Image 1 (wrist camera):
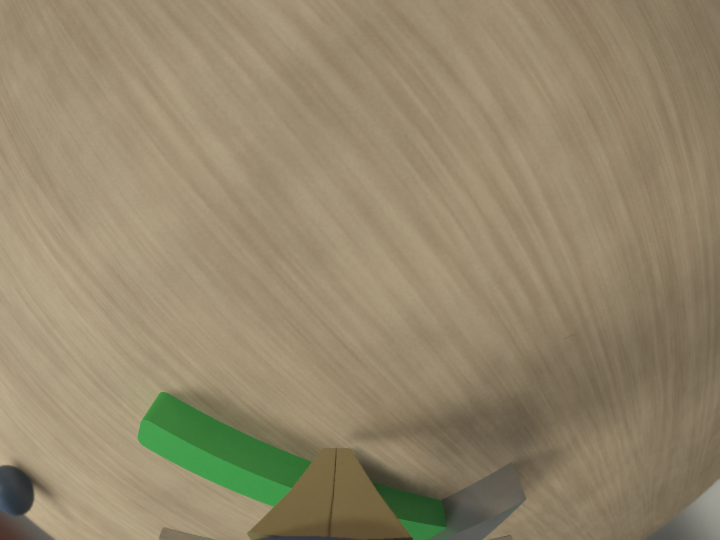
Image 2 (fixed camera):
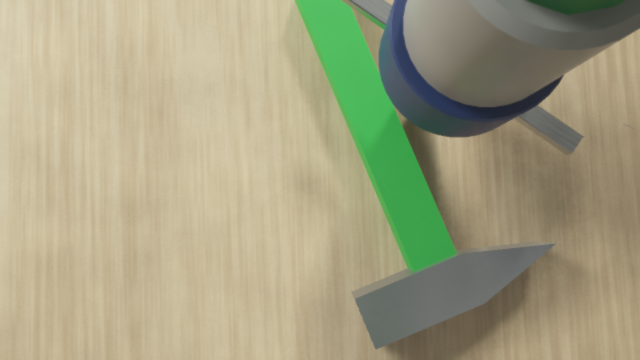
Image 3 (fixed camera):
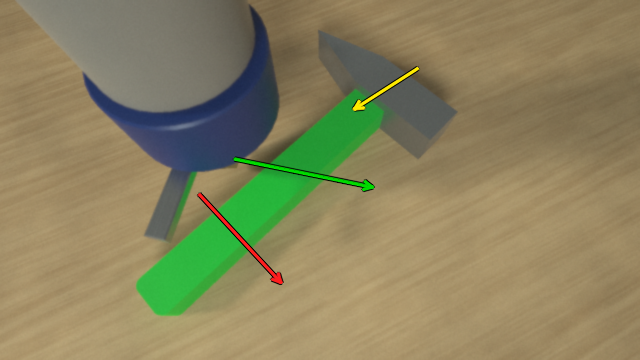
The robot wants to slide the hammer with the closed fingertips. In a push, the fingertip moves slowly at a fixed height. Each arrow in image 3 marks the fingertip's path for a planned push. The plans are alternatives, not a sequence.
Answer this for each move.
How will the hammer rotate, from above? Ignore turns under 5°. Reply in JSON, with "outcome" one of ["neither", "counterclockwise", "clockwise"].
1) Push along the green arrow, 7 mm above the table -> {"outcome": "counterclockwise"}
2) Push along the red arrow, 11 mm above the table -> {"outcome": "counterclockwise"}
